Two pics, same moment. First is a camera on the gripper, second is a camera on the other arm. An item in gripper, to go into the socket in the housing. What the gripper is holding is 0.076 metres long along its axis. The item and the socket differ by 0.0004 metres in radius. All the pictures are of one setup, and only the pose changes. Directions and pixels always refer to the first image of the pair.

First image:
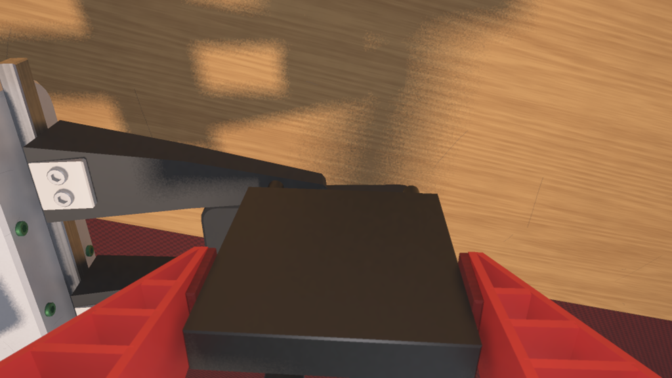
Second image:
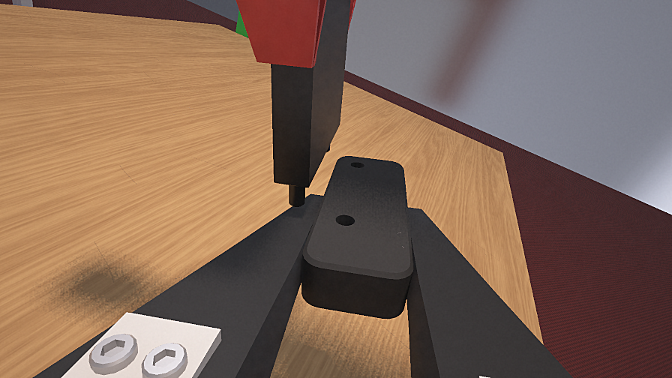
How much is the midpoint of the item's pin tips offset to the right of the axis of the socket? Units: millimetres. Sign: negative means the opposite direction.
5.5
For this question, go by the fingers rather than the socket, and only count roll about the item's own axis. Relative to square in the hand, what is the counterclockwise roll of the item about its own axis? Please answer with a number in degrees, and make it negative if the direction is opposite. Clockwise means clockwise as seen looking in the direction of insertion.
-2
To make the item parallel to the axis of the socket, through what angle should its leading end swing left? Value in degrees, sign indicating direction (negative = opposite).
3
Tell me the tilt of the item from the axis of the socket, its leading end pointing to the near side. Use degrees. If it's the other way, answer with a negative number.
1

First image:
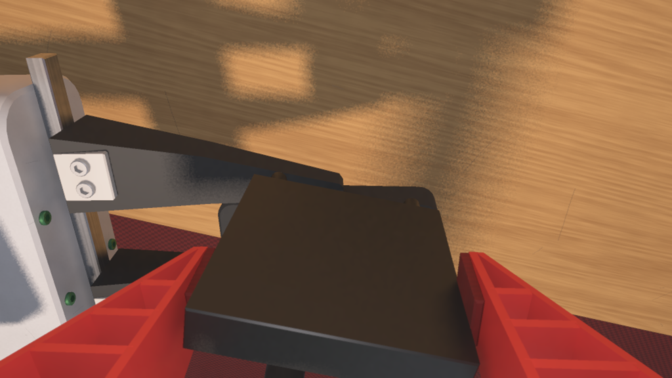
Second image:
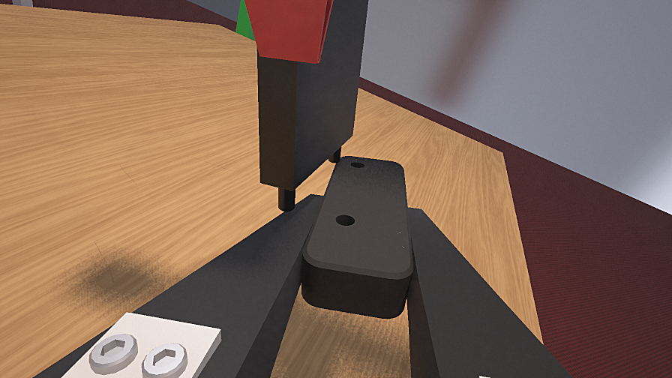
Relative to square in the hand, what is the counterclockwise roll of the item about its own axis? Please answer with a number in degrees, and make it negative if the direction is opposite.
-11
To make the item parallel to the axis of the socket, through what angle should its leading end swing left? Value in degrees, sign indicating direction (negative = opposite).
0
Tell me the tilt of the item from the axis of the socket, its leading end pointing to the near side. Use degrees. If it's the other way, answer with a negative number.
1
